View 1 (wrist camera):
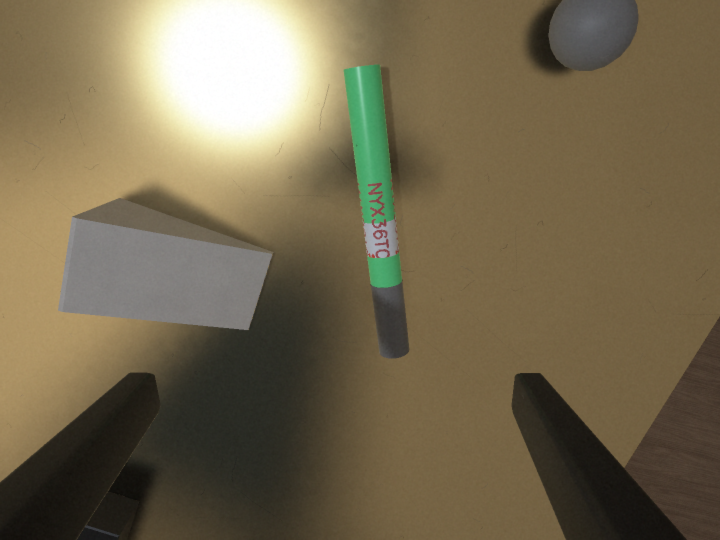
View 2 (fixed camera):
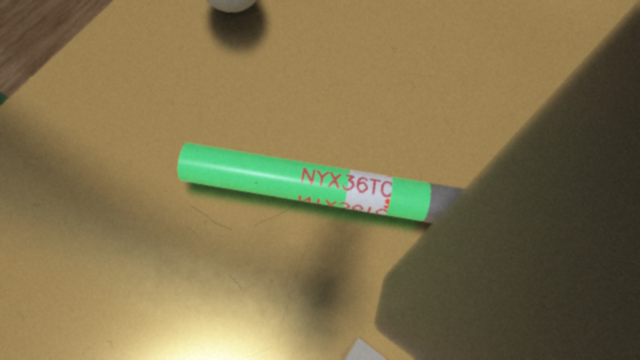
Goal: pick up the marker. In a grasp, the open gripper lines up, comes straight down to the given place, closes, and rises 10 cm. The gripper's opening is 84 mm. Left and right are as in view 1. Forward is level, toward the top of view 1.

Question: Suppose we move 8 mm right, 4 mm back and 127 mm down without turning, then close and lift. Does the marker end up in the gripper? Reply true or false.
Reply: true

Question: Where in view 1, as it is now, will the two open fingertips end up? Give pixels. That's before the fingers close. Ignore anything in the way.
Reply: [286, 246] and [456, 244]

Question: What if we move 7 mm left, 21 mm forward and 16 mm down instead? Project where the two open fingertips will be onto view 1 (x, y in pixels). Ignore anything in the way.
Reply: [144, 282] and [474, 280]

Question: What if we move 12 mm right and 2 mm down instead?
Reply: [209, 385] and [559, 385]

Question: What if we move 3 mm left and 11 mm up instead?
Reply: [119, 421] and [512, 422]

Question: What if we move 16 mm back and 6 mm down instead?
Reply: [177, 426] and [499, 427]

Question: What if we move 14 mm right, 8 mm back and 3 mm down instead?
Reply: [222, 413] and [562, 414]

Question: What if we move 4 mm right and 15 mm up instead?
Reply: [144, 434] and [553, 436]

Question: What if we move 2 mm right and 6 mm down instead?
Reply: [176, 377] and [516, 377]
